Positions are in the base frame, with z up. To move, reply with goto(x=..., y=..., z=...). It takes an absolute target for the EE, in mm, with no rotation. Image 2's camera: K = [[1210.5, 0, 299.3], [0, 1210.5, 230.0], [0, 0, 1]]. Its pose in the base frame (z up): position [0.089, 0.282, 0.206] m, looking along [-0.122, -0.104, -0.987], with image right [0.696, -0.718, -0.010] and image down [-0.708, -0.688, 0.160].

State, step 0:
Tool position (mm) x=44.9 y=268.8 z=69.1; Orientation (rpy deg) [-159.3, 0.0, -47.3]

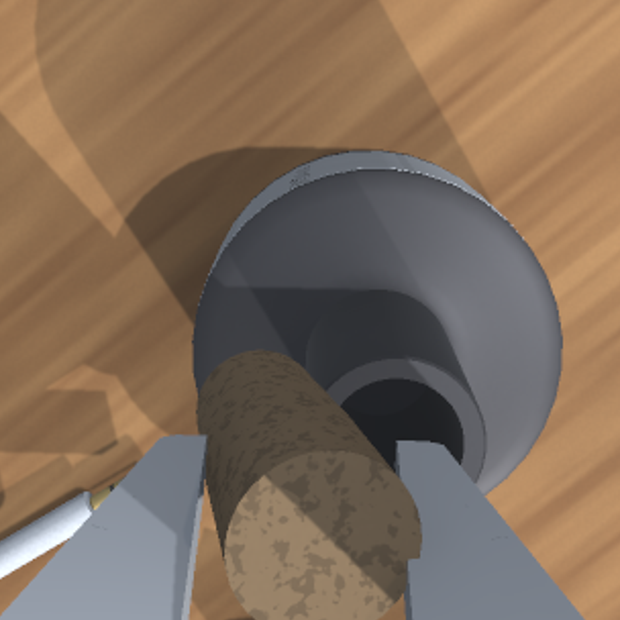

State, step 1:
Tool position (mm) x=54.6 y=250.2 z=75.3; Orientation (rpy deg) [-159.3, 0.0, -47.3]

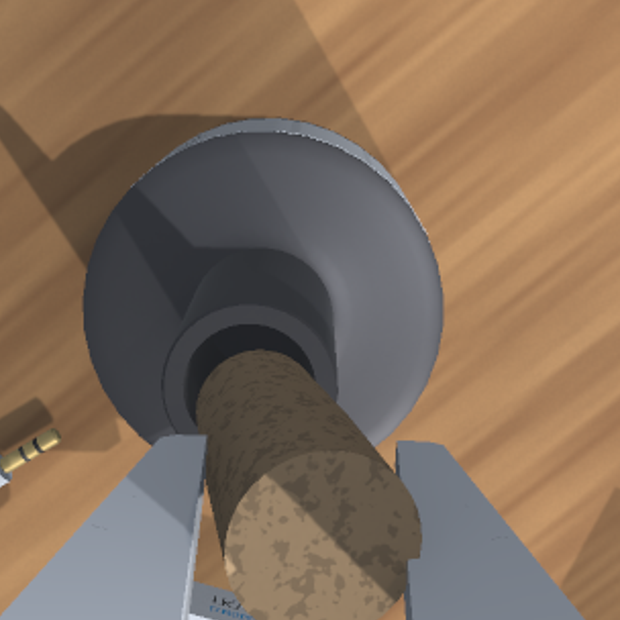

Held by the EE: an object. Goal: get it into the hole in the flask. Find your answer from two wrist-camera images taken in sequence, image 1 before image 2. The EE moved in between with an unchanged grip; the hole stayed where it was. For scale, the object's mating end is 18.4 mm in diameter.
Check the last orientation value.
[-159.3, 0.0, -47.3]
